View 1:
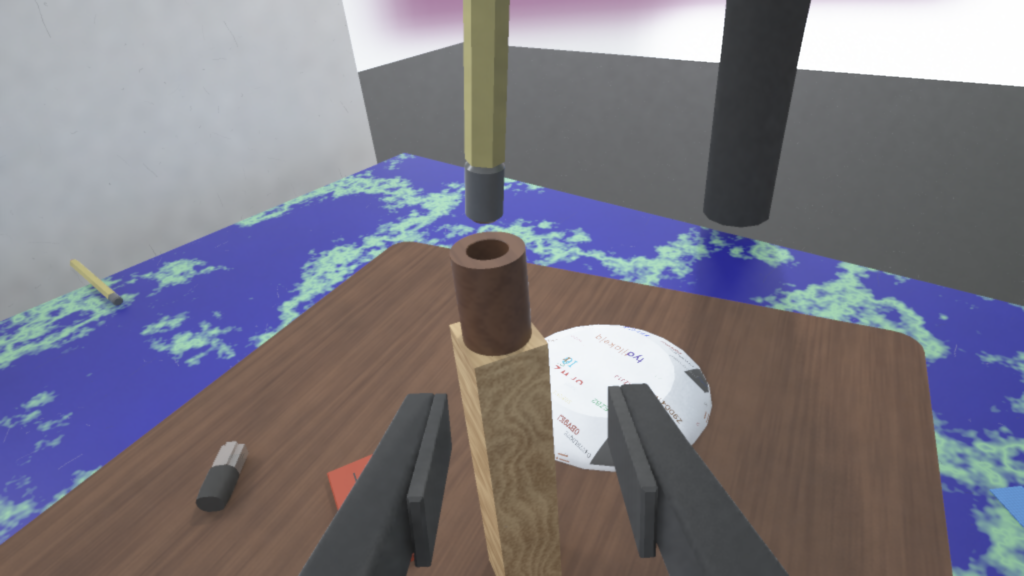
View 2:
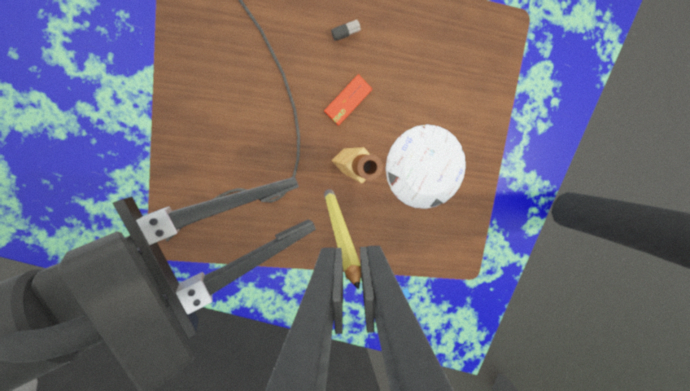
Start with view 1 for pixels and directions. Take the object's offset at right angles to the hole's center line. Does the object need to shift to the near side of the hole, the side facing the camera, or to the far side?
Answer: far

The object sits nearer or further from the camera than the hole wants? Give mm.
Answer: Nearer, 39.0 mm.

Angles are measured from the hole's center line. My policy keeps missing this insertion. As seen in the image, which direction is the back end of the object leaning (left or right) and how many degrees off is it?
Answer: Right, 6 degrees

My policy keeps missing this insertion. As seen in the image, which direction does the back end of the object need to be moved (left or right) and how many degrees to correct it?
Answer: Left, 6 degrees

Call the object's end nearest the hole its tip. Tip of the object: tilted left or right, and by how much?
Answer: Left by 6°

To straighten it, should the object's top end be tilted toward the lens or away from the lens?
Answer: Away from the lens, 3 degrees.
